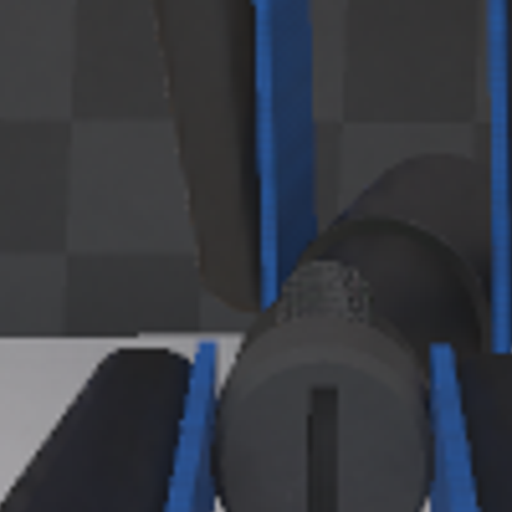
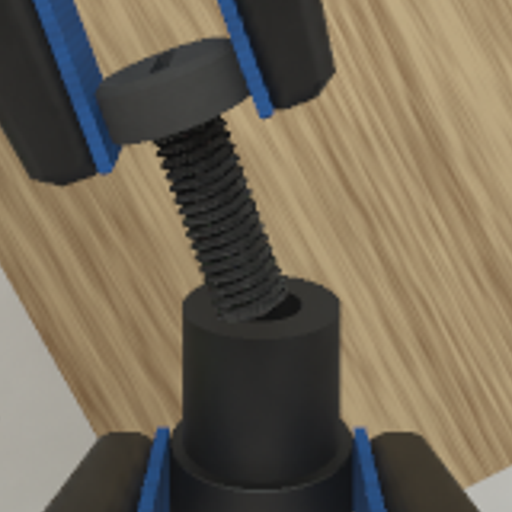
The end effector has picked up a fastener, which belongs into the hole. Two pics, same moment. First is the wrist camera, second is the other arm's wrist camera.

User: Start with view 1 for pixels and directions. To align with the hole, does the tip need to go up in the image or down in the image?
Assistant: Down
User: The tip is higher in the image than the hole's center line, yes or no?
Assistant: Yes
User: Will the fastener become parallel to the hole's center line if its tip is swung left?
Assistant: No
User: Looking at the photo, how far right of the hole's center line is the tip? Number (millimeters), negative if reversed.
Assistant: 1
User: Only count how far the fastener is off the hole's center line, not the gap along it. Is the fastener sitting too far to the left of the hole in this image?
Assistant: No
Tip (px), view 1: x=325, y=305
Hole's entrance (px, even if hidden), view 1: x=330, y=400
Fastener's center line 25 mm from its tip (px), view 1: x=323, y=449
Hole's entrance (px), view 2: x=261, y=304
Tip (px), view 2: x=252, y=304
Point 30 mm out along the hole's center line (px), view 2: x=261, y=40
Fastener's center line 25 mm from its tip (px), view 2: x=170, y=79
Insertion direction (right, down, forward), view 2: [0.00, 0.99, 0.11]
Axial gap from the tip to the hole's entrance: 4 mm
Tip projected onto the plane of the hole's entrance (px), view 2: x=252, y=341
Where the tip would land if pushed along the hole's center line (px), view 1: x=341, y=288
